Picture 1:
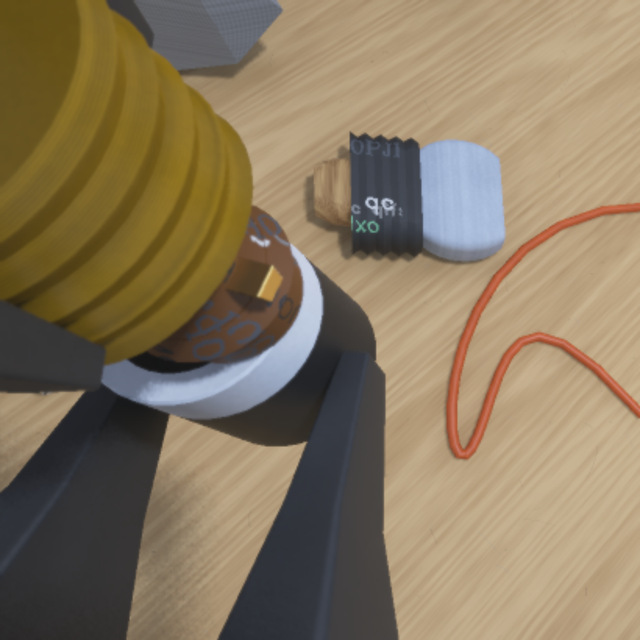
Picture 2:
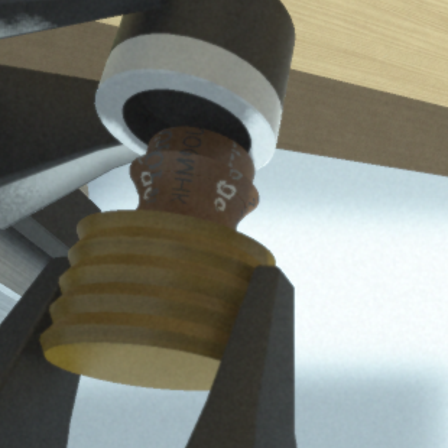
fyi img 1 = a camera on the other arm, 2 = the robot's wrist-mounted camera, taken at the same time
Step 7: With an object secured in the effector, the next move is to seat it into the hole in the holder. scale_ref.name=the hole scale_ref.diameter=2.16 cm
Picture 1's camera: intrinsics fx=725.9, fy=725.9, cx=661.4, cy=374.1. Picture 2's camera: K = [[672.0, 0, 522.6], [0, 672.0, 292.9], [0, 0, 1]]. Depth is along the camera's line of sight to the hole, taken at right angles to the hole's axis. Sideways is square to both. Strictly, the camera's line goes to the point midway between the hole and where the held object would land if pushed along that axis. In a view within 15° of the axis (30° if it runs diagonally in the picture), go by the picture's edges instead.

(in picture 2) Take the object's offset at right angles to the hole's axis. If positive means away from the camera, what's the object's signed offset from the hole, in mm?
+6.7 mm
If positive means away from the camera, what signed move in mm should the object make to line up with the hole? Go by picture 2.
-6.7 mm
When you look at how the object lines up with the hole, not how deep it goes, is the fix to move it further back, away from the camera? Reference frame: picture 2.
No
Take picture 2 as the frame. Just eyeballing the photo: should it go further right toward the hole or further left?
It should go further left.
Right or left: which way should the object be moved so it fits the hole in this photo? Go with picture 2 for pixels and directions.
left
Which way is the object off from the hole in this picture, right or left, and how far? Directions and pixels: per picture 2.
Right, 3.5 mm
